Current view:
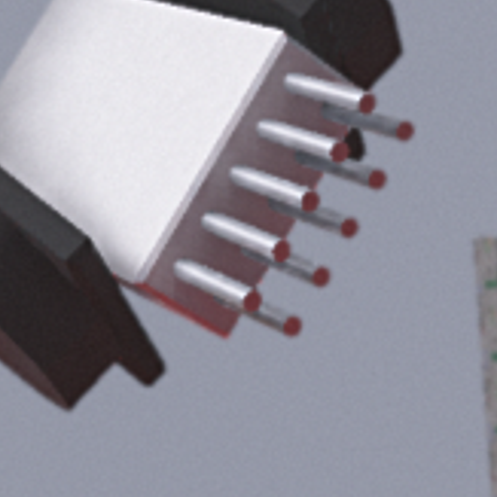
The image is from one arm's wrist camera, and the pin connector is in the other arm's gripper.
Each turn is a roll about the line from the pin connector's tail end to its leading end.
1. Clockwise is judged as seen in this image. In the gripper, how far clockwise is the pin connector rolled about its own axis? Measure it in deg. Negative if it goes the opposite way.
-14

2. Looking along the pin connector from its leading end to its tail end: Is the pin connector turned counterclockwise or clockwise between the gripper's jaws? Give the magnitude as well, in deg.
counterclockwise, 14°

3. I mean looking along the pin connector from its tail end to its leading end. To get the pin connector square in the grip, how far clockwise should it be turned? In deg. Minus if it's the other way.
-14

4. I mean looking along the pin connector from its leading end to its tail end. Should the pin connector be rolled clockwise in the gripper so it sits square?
yes
